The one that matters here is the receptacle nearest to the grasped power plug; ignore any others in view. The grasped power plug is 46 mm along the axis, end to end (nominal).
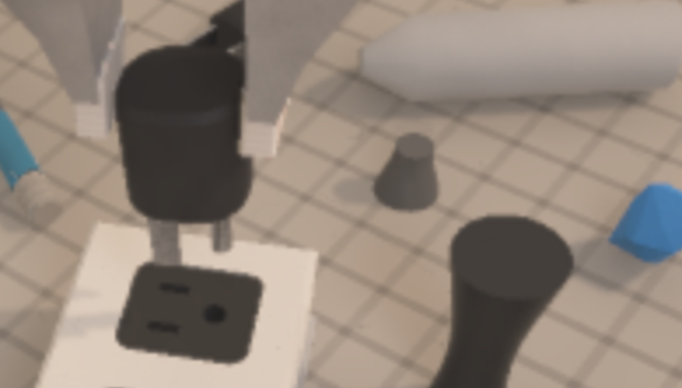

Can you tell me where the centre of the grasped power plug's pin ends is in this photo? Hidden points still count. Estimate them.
(196, 245)
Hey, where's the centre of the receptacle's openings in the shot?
(190, 310)
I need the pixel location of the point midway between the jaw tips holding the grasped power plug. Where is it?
(182, 115)
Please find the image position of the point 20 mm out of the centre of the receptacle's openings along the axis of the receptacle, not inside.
(190, 251)
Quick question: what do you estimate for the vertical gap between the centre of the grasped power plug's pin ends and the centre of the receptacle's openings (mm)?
21
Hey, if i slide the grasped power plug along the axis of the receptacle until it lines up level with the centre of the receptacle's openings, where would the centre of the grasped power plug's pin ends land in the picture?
(195, 308)
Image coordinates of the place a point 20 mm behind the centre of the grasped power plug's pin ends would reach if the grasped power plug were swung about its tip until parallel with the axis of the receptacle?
(197, 177)
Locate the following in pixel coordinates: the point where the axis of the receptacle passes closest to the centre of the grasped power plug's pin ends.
(190, 247)
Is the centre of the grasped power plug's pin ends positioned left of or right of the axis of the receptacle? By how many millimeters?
1 mm right
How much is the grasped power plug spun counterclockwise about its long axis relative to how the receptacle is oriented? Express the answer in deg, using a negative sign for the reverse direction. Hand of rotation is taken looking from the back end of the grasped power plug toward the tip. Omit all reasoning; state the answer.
0
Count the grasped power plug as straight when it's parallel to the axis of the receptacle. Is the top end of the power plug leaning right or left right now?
Left
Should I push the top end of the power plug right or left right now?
Right
